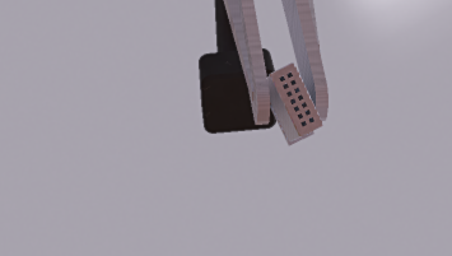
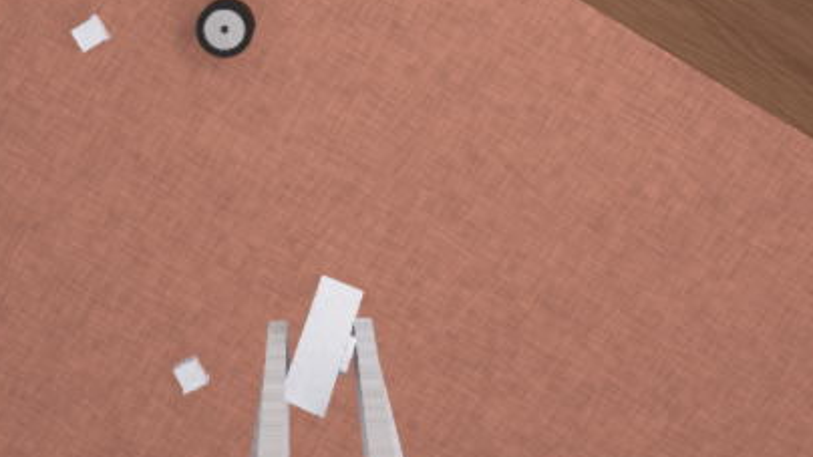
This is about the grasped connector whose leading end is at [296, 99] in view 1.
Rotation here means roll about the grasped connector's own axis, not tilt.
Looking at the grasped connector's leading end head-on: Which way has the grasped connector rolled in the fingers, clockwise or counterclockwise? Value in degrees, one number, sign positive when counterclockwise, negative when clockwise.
23.3

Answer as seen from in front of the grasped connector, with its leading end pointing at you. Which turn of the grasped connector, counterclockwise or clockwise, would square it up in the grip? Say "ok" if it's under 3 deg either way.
Clockwise
